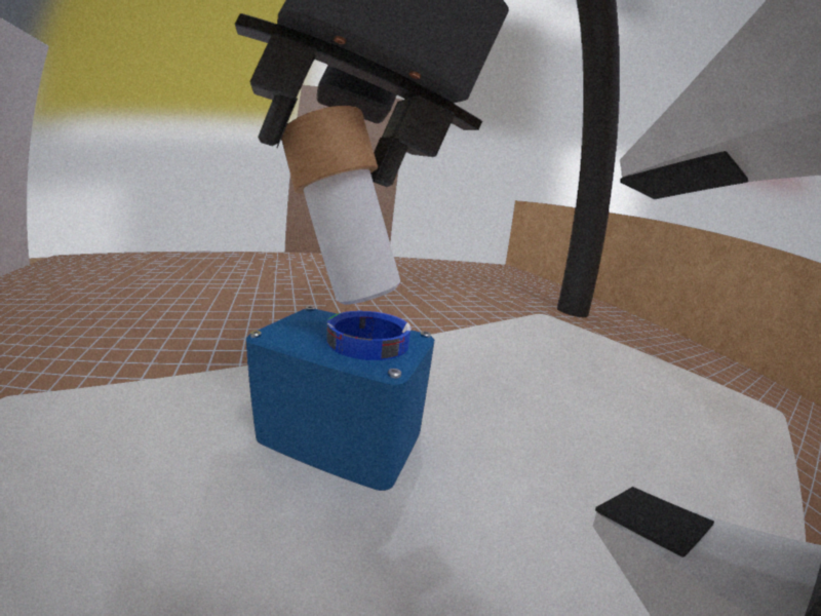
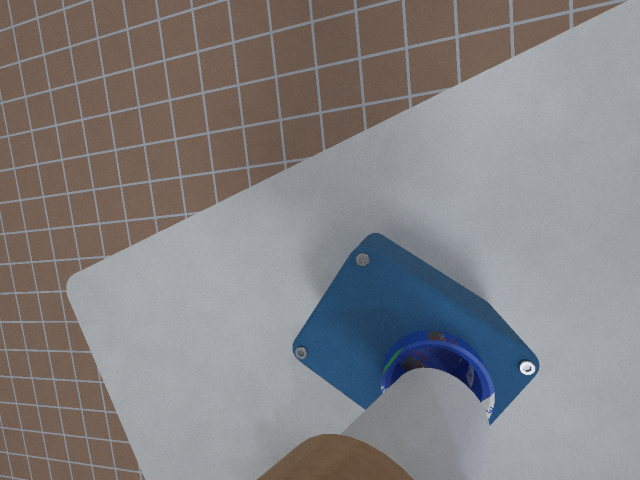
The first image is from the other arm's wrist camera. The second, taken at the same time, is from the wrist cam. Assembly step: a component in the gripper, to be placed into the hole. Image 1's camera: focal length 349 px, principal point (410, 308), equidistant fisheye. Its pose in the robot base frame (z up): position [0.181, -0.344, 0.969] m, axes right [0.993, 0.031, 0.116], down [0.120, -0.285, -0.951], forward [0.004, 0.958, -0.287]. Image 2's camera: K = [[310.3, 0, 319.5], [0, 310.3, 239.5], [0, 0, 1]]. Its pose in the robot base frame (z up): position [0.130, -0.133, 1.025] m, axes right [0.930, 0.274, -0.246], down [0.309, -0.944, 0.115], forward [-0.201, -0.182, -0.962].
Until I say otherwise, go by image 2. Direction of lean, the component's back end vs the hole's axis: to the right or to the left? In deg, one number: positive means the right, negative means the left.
-19
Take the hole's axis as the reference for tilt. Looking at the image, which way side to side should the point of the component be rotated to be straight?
Left
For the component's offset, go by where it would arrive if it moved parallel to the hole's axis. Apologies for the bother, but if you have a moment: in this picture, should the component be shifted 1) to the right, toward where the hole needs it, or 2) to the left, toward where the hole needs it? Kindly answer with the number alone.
1
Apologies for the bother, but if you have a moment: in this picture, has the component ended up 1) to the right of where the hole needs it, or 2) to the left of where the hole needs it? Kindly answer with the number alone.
2
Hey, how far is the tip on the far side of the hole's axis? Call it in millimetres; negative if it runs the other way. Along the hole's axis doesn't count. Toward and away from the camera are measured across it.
-1.0
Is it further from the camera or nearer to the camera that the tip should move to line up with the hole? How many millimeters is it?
1.0 mm further
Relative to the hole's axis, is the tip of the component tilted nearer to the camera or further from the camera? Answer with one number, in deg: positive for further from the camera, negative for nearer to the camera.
12
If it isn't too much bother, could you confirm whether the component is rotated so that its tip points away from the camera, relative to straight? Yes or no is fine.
Yes
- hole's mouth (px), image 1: (369, 324)
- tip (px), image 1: (369, 294)
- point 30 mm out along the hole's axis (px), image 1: (375, 259)
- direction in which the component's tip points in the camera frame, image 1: [0.26, 0.93, 0.25]
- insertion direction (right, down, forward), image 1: [-0.12, 0.95, 0.29]
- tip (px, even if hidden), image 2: (437, 414)
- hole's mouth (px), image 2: (435, 391)
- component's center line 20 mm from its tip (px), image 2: (417, 448)
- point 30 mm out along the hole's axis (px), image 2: (448, 457)
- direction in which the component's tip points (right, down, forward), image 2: [0.57, 0.02, 0.82]
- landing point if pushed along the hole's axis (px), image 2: (432, 389)
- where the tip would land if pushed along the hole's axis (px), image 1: (367, 323)
